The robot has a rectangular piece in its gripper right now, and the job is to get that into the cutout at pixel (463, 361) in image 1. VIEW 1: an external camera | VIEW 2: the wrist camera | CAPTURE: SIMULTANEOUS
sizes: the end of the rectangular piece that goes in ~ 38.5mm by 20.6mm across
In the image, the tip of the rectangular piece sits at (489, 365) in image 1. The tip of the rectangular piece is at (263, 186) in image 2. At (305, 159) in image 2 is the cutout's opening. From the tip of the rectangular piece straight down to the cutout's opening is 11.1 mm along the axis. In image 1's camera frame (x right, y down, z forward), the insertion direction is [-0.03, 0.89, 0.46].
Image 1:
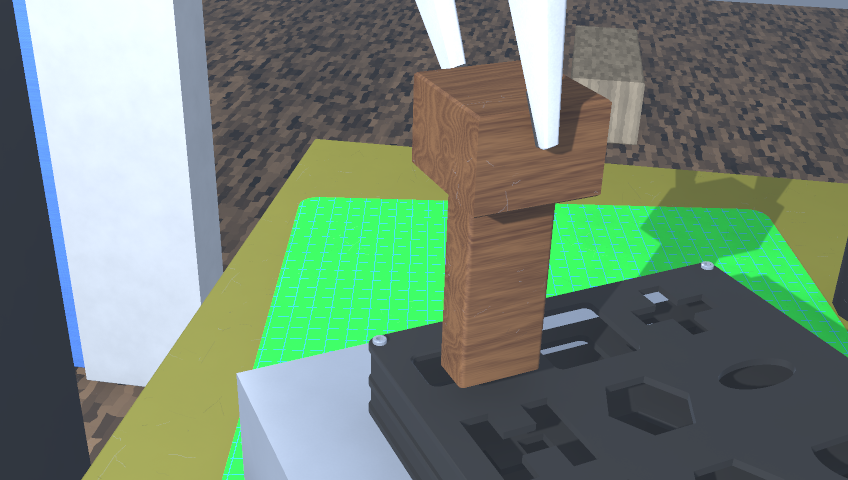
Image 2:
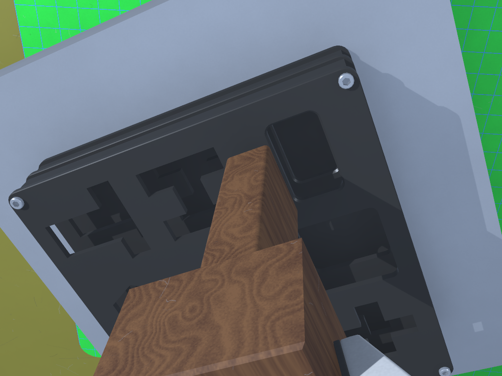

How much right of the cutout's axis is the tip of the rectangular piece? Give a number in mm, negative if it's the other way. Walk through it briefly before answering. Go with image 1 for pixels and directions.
Leading end at (489, 365), cutout at (463, 361)
Gap along the axis ≈ 11.1 mm
Pushed straight in, it lands at (488, 386)
Its miss has a component of 26.1 px right
Scale that way ≈ 2.26 px/mm
Offset = 26.1 / 2.26 = 11.5 mm
Answer: 11.5

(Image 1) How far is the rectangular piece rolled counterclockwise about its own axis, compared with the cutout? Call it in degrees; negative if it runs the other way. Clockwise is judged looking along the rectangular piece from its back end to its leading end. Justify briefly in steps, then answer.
Across its leading end, its midline runs from (449, 375) to (528, 355)
Matched to the cutout, that would run from (449, 375) to (528, 355)
So it's rolled about 0°
Answer: 0

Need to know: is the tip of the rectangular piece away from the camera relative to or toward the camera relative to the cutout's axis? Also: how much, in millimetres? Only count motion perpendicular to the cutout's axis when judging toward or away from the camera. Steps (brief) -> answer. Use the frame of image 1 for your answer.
Image 1: leading end at (489, 365), cutout at (463, 361)
Image 2: leading end at (263, 186), cutout at (305, 159)
Let g be the gap along the axis, d the offset away from image 1's camera, and s the offset to the right in image 1
s ≈ 11.6 mm
In image 1 it looks -1.2 mm out along the axis: 0.82 g + 0.57 d - 0.01 s = -1.2
In image 2 it looks -20.0 mm across the axis (right is positive): 0.98 d - 0.21 s = -20.0
Solving: g = 11.1 mm, d = -17.9 mm
Answer: toward, 17.9 mm
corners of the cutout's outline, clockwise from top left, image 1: (409, 357), (492, 337), (518, 365), (432, 386)
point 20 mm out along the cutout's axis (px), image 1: (465, 323)
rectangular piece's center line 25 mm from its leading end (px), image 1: (493, 316)
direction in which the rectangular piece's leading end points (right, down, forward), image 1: [-0.03, 0.89, 0.46]
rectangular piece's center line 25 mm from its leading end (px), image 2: (260, 216)
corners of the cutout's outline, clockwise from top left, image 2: (264, 128), (315, 109), (345, 187), (296, 203)
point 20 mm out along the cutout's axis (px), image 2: (306, 179)
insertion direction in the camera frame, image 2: [0.07, -0.49, 0.87]
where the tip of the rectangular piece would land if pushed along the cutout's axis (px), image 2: (264, 175)

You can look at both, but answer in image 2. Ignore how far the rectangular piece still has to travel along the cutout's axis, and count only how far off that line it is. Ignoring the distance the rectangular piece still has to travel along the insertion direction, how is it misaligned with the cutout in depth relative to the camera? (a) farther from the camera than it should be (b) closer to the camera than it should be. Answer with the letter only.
a

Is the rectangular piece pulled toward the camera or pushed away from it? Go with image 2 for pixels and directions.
pushed
